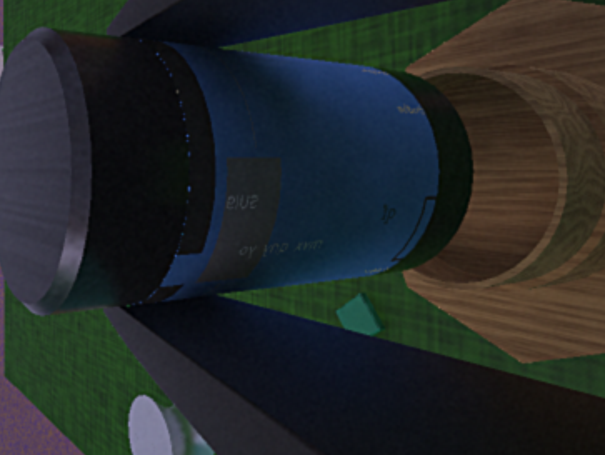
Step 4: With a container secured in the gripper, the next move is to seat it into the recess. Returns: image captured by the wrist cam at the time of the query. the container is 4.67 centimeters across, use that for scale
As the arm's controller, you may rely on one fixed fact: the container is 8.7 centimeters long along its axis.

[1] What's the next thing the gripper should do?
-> It's lined up and straight, so slide it straight in.
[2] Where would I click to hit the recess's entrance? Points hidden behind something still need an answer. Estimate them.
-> (444, 177)
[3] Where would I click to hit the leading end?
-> (381, 170)
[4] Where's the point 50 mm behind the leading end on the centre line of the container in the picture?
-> (205, 171)
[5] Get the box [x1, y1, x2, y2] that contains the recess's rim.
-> [361, 73, 558, 283]
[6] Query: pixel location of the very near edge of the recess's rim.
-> (559, 177)
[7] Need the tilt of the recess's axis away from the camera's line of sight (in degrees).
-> 34 deg
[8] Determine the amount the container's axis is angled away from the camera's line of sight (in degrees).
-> 39 deg
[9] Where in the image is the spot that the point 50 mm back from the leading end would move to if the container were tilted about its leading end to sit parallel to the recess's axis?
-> (205, 170)
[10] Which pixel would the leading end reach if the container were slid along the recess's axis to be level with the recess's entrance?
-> (441, 171)
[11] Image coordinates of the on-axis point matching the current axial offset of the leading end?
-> (384, 178)
